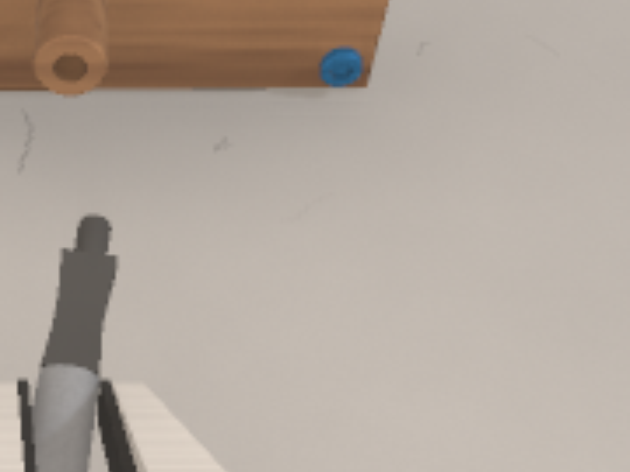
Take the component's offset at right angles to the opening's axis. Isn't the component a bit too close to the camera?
No
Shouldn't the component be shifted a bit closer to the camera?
Yes
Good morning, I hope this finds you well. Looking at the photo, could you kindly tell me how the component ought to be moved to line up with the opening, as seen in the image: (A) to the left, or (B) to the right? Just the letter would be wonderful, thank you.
A
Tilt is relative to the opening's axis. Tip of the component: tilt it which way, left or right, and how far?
8° to the left
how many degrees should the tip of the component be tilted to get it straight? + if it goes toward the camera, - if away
-14°
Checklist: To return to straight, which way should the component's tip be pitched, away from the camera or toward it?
The tip should be pitched 14° away from the camera.
